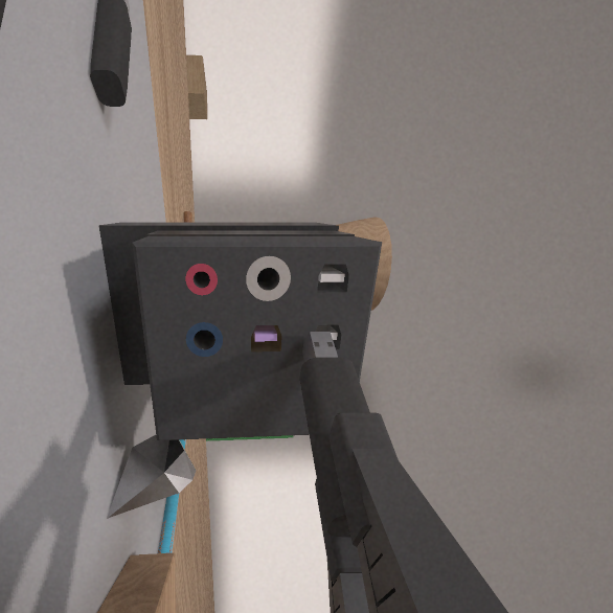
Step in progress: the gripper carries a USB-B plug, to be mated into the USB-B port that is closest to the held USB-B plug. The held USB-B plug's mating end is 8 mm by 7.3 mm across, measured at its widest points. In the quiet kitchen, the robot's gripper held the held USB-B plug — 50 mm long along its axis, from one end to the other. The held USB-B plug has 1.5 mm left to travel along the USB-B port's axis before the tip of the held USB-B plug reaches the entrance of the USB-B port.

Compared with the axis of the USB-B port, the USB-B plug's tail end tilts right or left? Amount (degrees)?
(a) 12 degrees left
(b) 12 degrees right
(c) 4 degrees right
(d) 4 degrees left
d
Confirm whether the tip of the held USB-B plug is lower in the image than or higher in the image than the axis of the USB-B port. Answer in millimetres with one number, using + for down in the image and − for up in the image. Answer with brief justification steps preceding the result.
Tip at (317, 341), USB-B port at (327, 337)
Gap along the axis ≈ 1.5 mm
Pushed straight in, it lands at (316, 339)
Its miss has a component of 1.6 px down in the image
Scale that way ≈ 3.26 px/mm
Offset = 1.6 / 3.26 = 0.5 mm
Final answer: 0.5
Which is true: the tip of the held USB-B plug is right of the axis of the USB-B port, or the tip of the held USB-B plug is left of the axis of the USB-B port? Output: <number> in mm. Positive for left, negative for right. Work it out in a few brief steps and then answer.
Tip at (317, 341), USB-B port at (327, 337)
Gap along the axis ≈ 1.5 mm
Pushed straight in, it lands at (316, 339)
Its miss has a component of 10.4 px left
Scale that way ≈ 3.42 px/mm
Offset = 10.4 / 3.42 = 3.0 mm
Final answer: 3.0
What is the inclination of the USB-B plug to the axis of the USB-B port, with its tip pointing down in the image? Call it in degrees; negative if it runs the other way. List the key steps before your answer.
Tip at (317, 341)
20 mm back along its center line: (331, 394)
If it were straight, that would be at (341, 373)
The difference has a component of 23.8 px down in the image
At about 3.79 px/mm, that's 23.8 / 3.79 = 6.3 mm
Its tail end leans asin(6.3 / 20) = 18° that way, so its tip points up in the image
Final answer: -18
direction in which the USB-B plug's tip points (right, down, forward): [0.00, -0.67, 0.75]
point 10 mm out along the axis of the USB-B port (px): (338, 351)
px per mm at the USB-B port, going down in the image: 3.3
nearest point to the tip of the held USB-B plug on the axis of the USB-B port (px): (328, 339)
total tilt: 19 degrees
